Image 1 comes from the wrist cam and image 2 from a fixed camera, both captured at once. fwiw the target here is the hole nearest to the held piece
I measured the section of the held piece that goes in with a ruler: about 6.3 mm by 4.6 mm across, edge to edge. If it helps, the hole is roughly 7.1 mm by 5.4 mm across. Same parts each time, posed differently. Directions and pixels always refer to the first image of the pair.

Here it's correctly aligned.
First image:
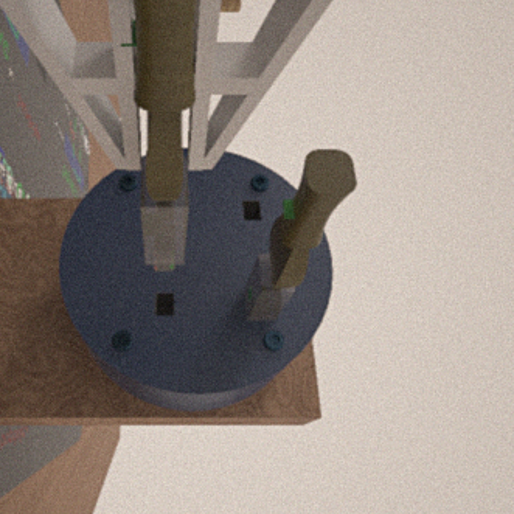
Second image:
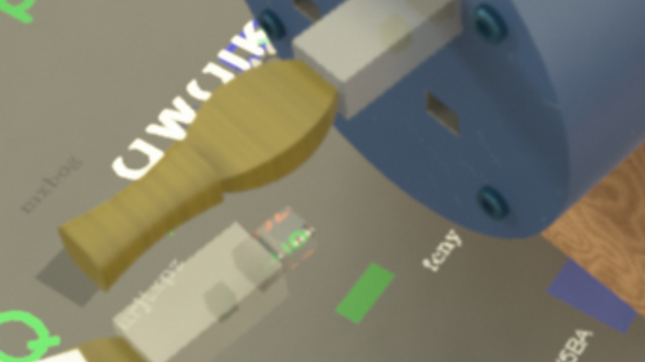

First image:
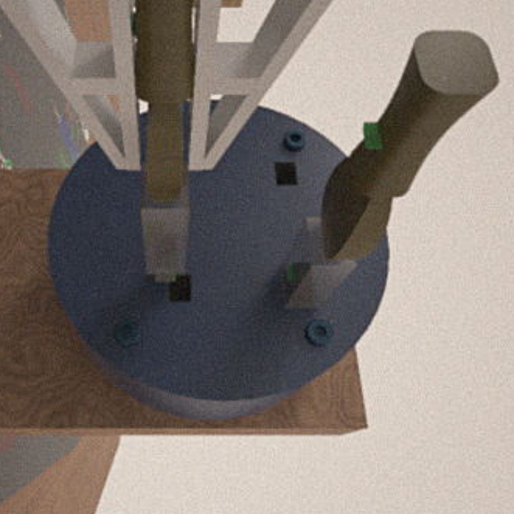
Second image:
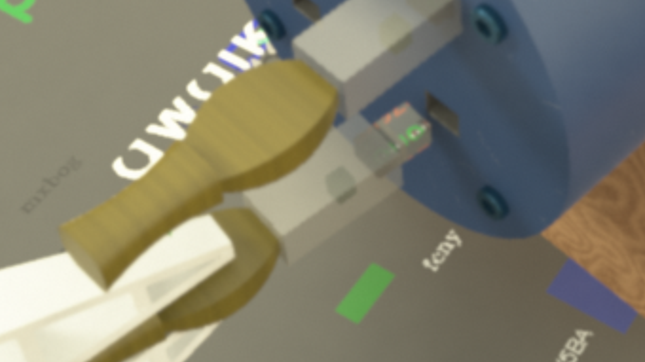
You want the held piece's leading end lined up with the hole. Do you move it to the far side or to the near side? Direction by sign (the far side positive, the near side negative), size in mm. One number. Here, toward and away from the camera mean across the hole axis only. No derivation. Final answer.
-3.2
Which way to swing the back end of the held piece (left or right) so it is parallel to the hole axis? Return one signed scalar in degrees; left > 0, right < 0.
-0.5
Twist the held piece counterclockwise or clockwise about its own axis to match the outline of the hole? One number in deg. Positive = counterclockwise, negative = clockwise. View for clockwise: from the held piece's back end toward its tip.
0.0
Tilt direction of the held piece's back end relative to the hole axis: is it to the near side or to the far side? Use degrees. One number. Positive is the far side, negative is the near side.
4.6
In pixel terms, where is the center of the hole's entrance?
(179, 287)
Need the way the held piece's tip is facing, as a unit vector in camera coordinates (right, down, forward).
[0.01, 0.42, 0.91]
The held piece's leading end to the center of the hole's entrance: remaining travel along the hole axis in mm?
2.1 mm

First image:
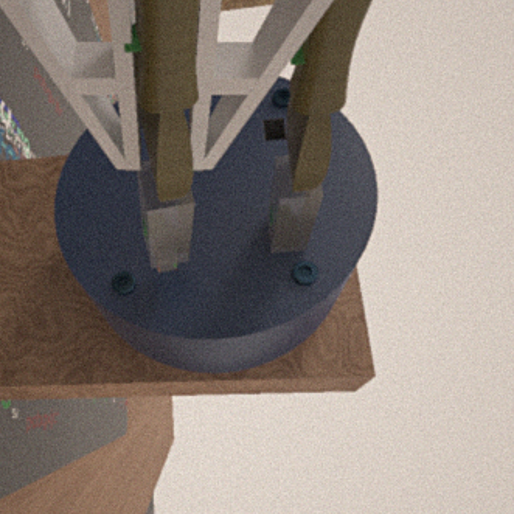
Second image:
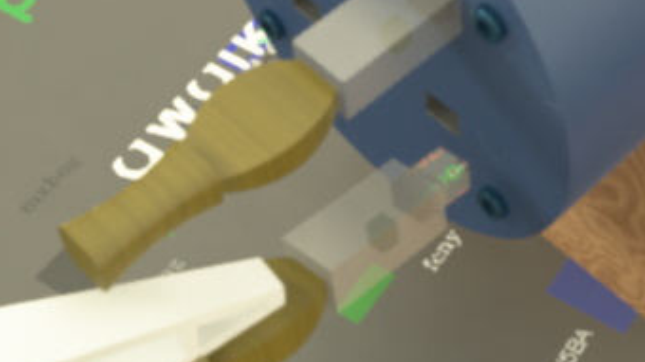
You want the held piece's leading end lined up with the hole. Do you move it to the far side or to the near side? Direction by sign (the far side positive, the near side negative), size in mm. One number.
7.8
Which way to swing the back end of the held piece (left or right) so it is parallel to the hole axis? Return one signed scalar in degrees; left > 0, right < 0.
7.2
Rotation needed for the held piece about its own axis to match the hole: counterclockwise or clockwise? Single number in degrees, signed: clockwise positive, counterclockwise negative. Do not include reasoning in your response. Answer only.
11.7
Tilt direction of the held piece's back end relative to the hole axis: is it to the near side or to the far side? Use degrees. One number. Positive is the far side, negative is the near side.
-2.5
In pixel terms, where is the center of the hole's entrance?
(172, 240)
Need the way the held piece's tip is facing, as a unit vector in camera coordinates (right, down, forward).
[0.00, 0.35, 0.94]
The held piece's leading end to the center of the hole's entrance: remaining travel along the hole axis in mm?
5.3 mm

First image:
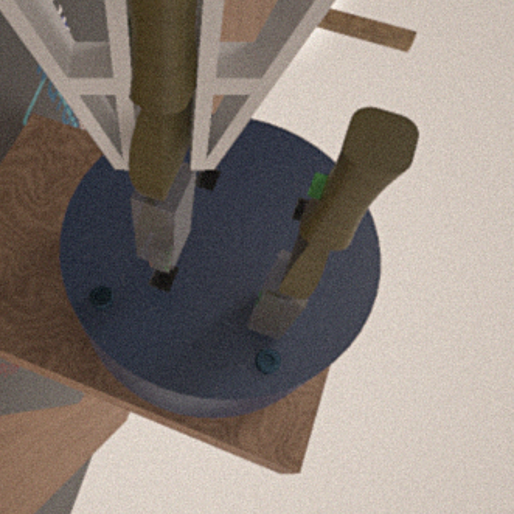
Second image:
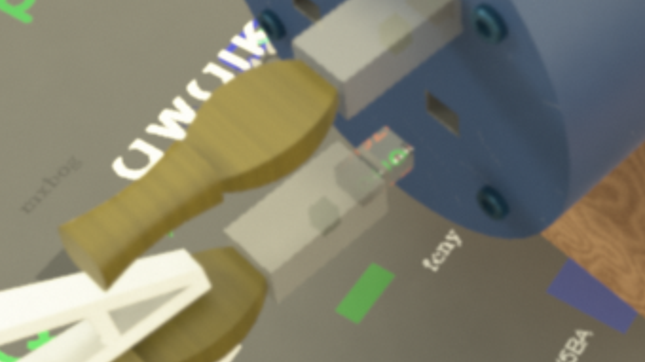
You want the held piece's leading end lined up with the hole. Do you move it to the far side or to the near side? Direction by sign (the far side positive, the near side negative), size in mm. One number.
-0.2
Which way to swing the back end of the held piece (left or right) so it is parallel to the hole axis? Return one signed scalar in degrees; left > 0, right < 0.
-0.1
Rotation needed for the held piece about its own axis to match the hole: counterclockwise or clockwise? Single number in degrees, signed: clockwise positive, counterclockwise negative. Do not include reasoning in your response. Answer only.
0.0
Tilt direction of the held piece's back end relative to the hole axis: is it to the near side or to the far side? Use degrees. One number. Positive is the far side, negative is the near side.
0.0
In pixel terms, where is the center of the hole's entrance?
(163, 276)
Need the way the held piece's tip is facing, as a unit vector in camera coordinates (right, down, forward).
[0.00, 0.35, 0.94]
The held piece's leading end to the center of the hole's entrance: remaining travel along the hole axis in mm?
9.1 mm

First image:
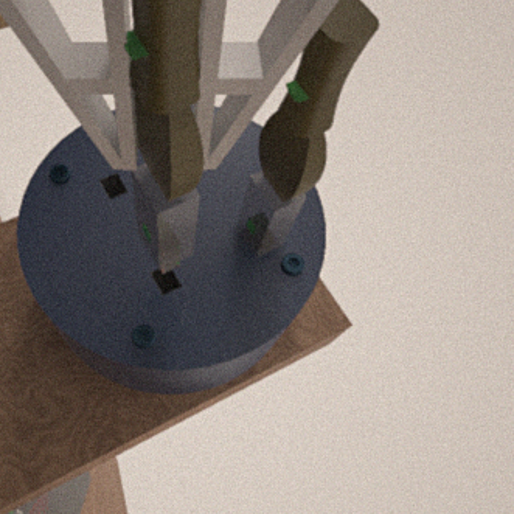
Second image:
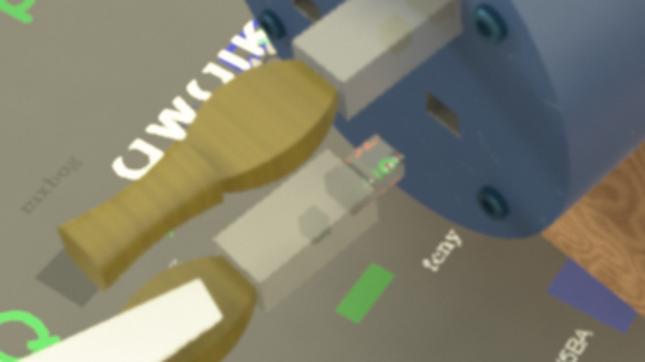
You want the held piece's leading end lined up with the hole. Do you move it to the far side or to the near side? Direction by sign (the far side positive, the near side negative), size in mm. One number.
-0.1
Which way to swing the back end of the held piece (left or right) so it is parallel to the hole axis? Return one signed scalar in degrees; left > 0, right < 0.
0.0
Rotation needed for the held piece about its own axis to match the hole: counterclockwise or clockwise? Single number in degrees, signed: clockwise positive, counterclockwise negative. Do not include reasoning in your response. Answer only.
0.0
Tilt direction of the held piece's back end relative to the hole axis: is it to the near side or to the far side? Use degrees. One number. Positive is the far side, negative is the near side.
0.0
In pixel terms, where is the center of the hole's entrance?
(166, 279)
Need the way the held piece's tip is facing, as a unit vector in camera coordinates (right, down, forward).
[0.00, 0.35, 0.94]
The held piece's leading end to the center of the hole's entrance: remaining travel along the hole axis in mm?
11.2 mm

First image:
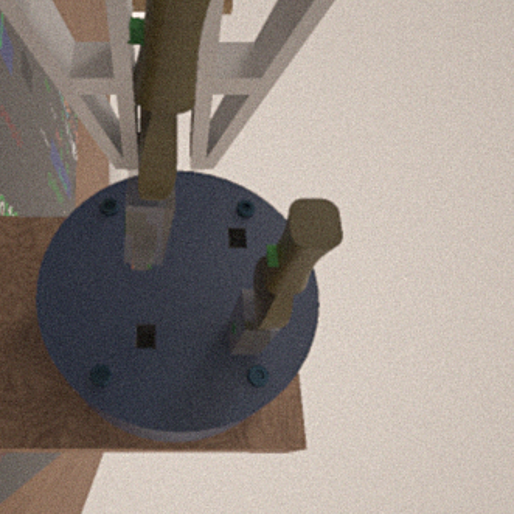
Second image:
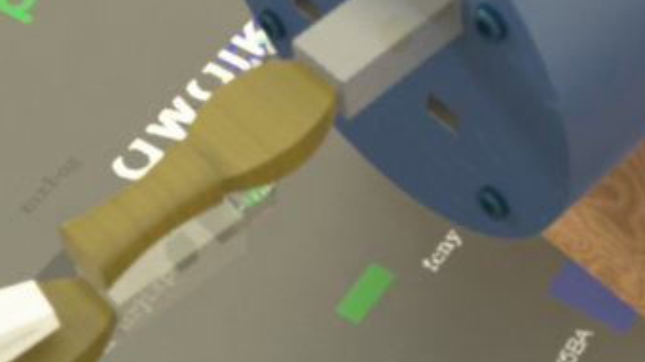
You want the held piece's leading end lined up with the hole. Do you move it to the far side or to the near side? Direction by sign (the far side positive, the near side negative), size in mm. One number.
-10.9
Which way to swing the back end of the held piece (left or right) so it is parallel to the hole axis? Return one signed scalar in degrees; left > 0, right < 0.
4.9
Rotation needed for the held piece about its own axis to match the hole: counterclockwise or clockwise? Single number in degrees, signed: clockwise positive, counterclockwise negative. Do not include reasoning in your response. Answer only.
0.0
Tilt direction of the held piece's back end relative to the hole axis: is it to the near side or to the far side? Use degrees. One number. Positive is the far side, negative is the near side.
-0.5
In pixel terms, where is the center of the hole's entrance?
(145, 336)
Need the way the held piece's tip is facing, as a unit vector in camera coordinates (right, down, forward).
[-0.11, 0.34, 0.93]
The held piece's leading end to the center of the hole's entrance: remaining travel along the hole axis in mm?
28.4 mm
